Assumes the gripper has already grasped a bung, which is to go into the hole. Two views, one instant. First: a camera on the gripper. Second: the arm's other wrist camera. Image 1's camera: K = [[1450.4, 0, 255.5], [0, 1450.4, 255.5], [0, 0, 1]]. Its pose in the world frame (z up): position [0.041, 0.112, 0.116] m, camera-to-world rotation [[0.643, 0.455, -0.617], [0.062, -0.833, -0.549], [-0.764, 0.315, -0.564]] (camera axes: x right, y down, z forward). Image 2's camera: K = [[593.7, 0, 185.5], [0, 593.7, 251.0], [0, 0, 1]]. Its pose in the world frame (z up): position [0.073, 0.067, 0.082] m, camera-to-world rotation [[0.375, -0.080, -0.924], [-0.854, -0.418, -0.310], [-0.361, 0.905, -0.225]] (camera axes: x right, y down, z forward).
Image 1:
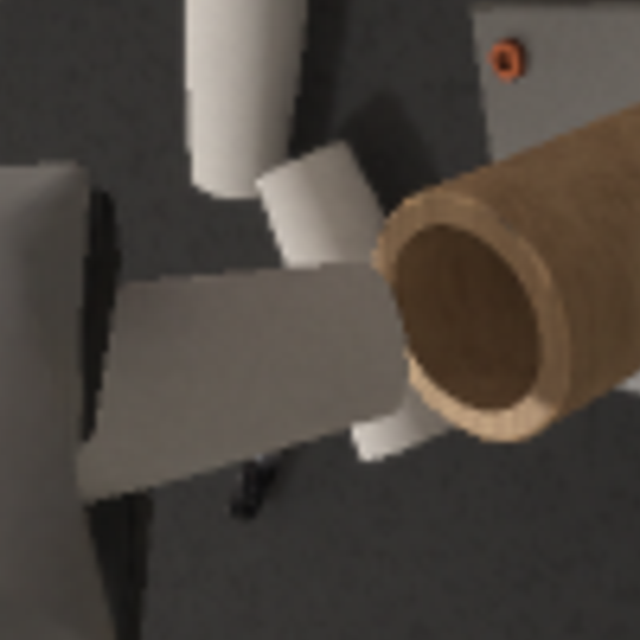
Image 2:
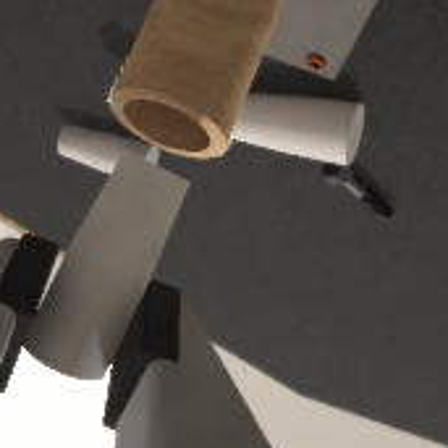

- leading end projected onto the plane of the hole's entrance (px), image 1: (420, 315)
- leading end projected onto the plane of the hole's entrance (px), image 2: (168, 139)
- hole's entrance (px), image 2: (166, 127)
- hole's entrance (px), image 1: (462, 319)
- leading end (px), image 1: (373, 337)

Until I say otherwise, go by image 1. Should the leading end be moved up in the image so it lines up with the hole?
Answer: no

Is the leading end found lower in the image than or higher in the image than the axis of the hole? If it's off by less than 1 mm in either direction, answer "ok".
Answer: higher
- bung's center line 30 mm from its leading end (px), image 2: (79, 325)
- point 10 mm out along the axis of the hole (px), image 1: (366, 367)

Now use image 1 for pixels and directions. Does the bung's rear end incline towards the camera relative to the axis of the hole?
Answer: no

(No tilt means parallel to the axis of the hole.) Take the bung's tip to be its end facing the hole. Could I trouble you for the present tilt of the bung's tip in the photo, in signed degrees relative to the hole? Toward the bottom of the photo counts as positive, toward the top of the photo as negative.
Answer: +14°
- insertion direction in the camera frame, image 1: [0.76, -0.31, 0.56]
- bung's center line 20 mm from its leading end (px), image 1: (117, 388)
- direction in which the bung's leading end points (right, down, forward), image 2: [0.45, -0.89, -0.11]
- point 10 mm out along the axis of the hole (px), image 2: (143, 182)

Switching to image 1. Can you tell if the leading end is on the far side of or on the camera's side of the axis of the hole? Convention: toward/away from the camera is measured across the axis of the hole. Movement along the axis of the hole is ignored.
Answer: far side

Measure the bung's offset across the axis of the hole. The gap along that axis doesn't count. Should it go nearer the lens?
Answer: Yes
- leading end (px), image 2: (157, 166)

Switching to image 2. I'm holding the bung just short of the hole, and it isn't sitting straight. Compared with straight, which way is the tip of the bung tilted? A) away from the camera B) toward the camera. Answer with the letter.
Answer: B

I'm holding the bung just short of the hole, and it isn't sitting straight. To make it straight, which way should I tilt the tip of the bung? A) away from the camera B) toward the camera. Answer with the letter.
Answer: A
